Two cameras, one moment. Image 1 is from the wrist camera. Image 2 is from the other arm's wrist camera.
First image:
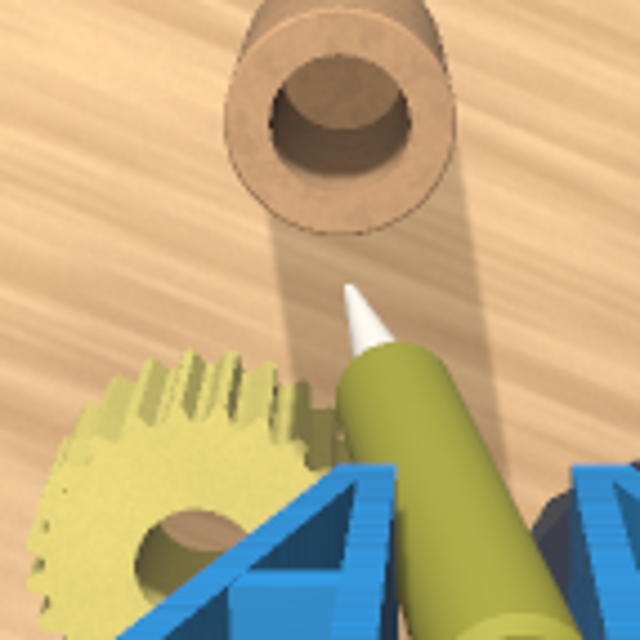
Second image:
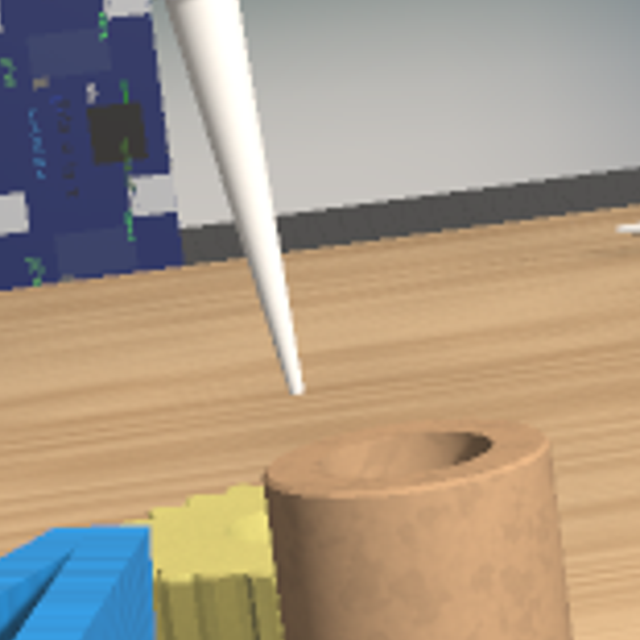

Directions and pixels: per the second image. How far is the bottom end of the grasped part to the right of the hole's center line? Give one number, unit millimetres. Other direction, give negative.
-8.2
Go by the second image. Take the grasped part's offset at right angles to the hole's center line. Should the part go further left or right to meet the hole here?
right
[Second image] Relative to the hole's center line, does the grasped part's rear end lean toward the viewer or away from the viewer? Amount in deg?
toward, 2°
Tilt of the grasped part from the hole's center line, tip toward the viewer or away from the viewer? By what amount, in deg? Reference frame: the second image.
away, 2°
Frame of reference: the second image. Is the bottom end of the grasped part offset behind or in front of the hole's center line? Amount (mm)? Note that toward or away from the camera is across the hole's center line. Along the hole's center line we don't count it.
behind, 13.9 mm
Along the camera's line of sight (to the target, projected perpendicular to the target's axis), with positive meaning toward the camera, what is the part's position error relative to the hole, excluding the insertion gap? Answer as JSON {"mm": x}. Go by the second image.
{"mm": -13.9}
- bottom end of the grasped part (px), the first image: x=349, y=289
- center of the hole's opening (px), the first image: x=340, y=124
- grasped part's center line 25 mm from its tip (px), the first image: x=379, y=362
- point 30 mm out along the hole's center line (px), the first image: x=337, y=186
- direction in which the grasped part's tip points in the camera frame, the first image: [-0.15, -0.27, 0.95]
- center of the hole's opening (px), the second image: x=406, y=453
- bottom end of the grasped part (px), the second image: x=296, y=392
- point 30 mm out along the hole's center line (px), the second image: x=360, y=80
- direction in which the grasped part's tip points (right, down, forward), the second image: [0.20, 0.95, 0.24]
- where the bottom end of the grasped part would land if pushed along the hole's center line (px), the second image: x=301, y=428
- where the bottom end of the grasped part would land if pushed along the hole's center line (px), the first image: x=349, y=281
